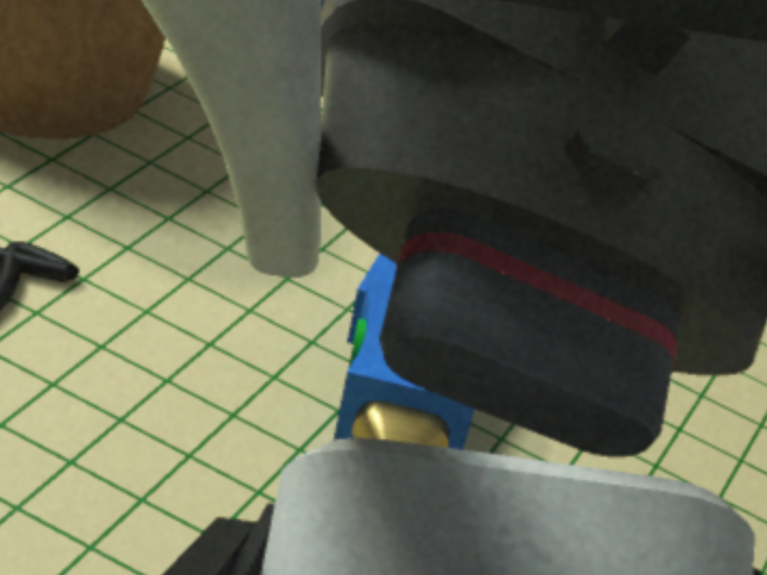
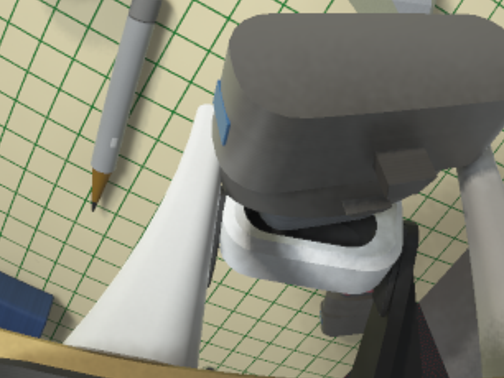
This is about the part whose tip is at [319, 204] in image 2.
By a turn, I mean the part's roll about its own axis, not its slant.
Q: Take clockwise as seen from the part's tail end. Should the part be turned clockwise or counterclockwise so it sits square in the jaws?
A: Clockwise
